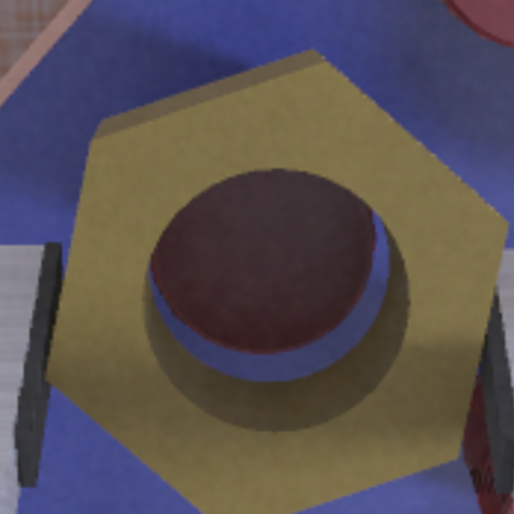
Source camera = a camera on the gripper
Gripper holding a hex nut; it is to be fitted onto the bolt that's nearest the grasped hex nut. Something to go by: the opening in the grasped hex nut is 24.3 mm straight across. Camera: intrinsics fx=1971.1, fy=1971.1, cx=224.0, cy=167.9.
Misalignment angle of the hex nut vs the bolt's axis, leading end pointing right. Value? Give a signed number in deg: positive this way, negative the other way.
-2
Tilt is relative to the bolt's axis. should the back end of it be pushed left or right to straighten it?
left
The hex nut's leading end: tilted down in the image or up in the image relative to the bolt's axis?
down
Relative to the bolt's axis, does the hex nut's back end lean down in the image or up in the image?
up
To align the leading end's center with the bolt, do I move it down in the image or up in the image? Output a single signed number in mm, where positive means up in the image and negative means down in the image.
0.7
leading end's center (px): x=269, y=263
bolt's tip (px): x=262, y=248
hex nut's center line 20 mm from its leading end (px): x=276, y=300
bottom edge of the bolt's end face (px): x=261, y=350
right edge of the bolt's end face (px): x=368, y=248
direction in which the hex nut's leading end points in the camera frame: [-0.01, -0.12, 0.99]
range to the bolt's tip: 20.3 cm
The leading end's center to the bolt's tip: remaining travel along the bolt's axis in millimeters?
Hard to tell when looking along the axis: about 0 to 17 mm. A side view would settle it.
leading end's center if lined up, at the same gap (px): x=262, y=256
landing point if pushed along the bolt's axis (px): x=269, y=255
